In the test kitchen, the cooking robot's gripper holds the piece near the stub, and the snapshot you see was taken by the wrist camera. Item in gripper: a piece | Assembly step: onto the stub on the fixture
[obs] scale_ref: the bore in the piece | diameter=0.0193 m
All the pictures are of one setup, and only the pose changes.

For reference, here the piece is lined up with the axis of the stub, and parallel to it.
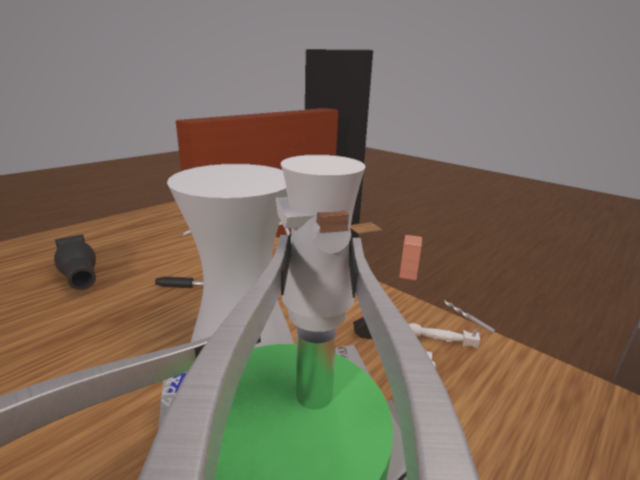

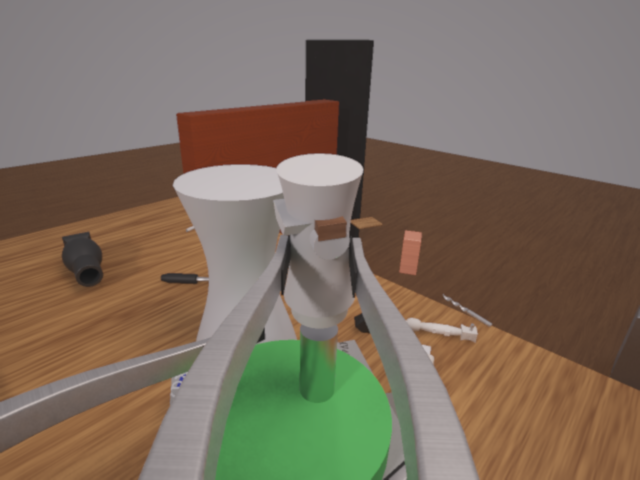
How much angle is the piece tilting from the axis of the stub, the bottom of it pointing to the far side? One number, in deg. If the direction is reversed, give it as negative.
6

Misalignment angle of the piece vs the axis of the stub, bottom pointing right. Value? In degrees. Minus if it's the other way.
1

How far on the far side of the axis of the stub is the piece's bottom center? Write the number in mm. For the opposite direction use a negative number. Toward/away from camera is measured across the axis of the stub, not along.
-2.8

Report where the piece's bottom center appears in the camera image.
(319, 308)

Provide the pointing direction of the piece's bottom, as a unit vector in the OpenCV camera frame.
[0.00, 0.85, 0.52]

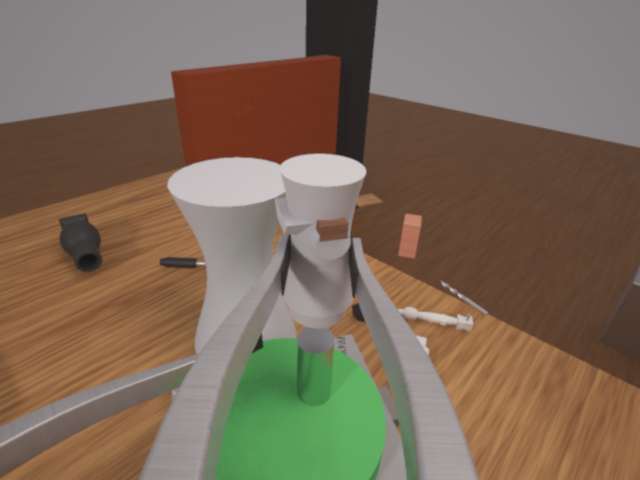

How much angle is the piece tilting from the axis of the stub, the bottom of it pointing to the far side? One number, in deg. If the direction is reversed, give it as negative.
0

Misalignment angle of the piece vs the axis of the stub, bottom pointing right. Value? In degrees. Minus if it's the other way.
0

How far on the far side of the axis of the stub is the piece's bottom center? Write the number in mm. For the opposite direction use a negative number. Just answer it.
-0.3

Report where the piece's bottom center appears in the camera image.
(317, 308)

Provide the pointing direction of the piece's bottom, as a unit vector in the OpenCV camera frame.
[-0.03, 0.85, 0.53]

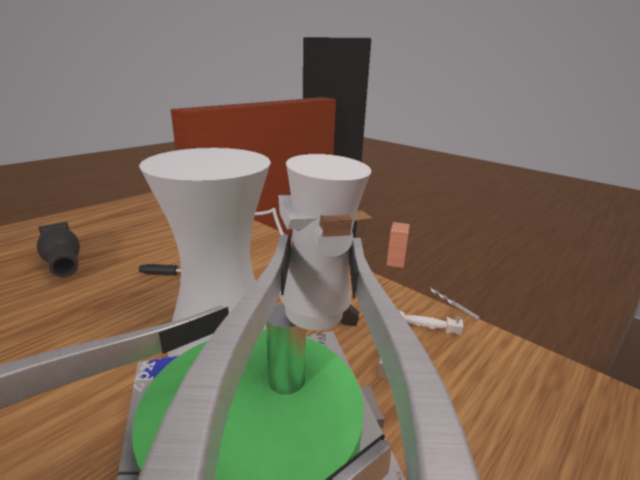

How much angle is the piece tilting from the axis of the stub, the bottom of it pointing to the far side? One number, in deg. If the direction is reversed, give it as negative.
2

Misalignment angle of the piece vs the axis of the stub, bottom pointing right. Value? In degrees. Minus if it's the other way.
-3

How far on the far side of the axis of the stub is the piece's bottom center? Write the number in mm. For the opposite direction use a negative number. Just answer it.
1.0

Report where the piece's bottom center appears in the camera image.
(313, 311)

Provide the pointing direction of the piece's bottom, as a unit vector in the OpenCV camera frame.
[-0.09, 0.89, 0.45]

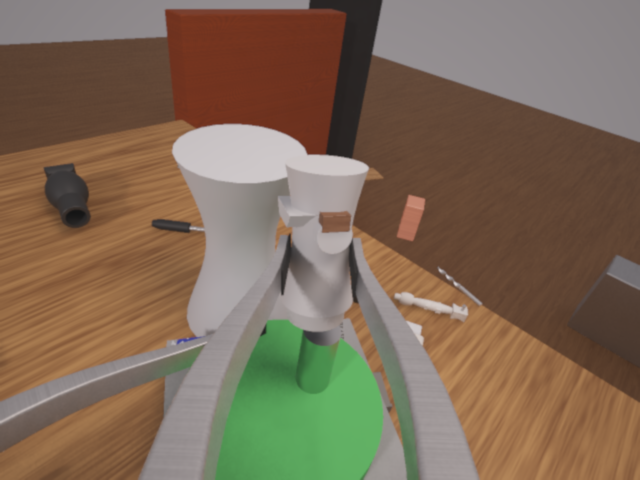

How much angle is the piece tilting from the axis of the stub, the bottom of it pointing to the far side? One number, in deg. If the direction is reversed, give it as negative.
-13

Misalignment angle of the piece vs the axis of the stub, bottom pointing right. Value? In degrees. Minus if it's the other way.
5

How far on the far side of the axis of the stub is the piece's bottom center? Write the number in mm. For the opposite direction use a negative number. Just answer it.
-2.3

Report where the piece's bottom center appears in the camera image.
(315, 314)

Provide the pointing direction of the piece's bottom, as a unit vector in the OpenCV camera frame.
[-0.07, 0.91, 0.41]

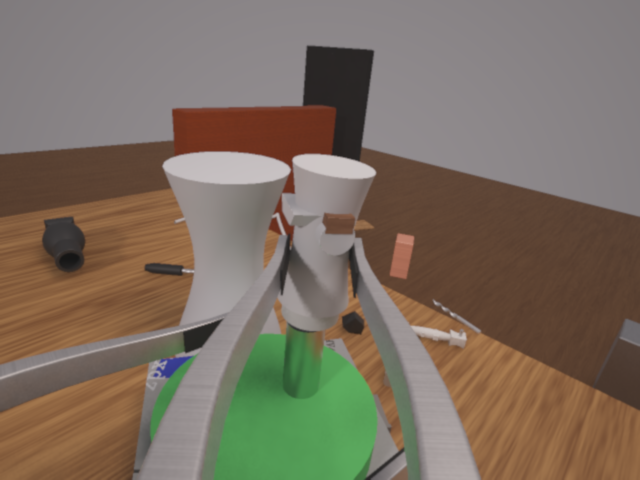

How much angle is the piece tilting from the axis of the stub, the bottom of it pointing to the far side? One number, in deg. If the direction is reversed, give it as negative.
0

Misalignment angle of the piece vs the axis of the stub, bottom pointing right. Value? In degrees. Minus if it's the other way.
-3

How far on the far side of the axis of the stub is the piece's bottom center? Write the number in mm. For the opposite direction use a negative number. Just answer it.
-1.8

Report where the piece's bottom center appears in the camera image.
(310, 313)

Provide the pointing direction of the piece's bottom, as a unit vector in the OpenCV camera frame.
[-0.15, 0.90, 0.41]

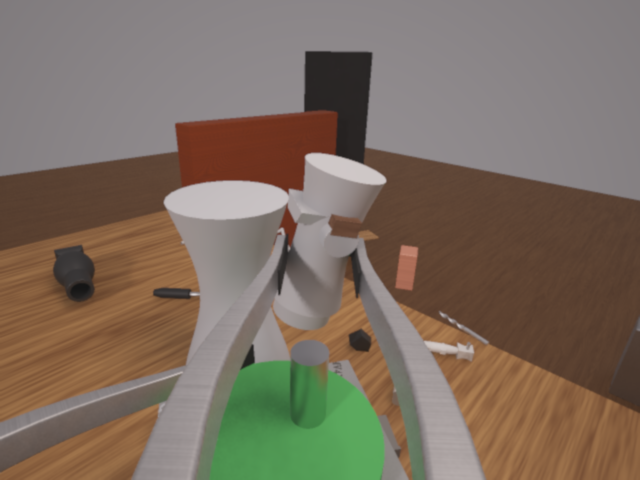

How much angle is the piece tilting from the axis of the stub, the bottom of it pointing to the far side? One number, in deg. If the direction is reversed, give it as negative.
1

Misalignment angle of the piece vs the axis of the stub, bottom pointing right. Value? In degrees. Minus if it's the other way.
-14

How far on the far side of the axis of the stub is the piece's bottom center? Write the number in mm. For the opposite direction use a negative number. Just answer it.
1.8

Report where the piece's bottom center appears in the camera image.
(301, 311)

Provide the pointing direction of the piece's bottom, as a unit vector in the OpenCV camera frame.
[-0.27, 0.87, 0.41]
